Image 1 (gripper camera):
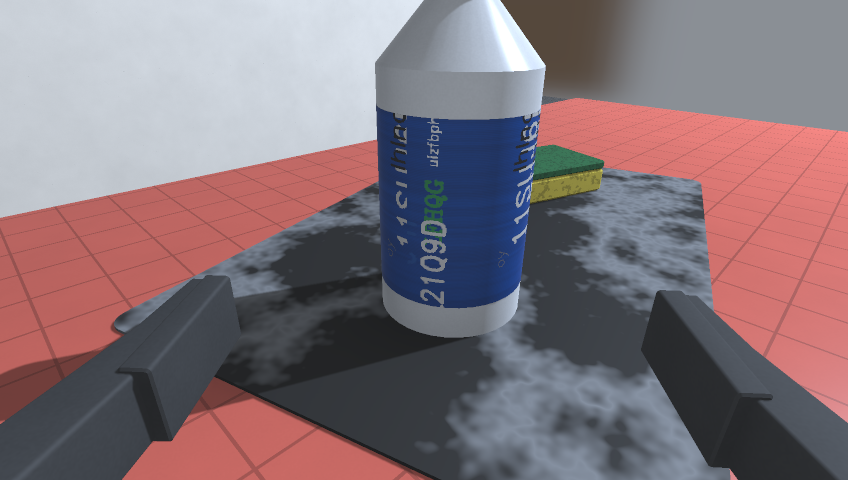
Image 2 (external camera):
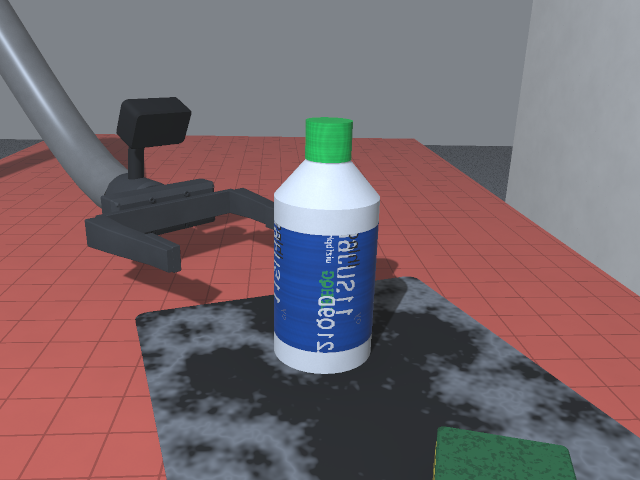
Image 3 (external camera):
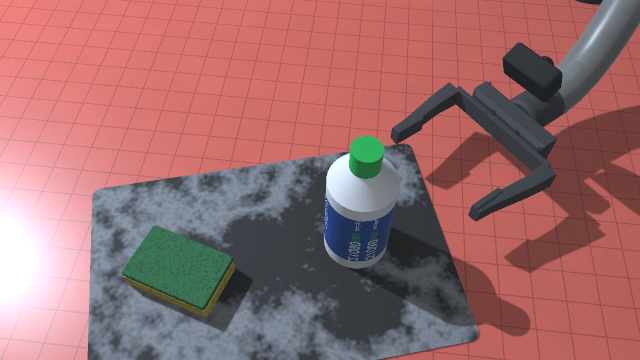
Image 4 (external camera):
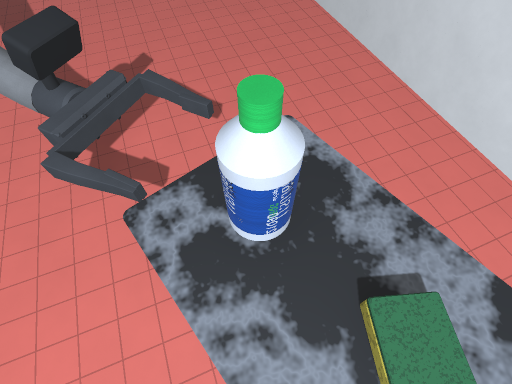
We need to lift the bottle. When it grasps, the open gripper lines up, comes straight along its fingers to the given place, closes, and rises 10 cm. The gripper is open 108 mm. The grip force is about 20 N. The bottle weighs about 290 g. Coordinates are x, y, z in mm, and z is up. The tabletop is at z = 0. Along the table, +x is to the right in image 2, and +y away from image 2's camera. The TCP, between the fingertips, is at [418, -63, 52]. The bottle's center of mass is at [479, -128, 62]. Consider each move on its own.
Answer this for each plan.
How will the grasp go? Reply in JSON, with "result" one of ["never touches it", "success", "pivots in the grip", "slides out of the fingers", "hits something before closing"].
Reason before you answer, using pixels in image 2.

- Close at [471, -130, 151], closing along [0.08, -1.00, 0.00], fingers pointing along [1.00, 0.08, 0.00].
Open fingertips: [309, 110] and [322, 135]
Their height above the table: 151 mm
Way in: clear.
The fingers overlap it by 6 mm from their tips.
They meet a corner or a slope.
That's too steep for friction to hold.
Answer: {"result": "slides out of the fingers"}

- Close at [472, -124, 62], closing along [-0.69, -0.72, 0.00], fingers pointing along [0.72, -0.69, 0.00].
Open fingertips: [249, 281] and [366, 240]
Their height above the table: 62 mm
Way in: clear.
The fingers overlap it by 25 mm from their tips.
Width at the pads: 62 mm
Once gripped, the pads press on it about 15° from head-on.
Weight: about 290 g
Center of mass: [324, 262]
The pads can hold that.
Answer: {"result": "success"}
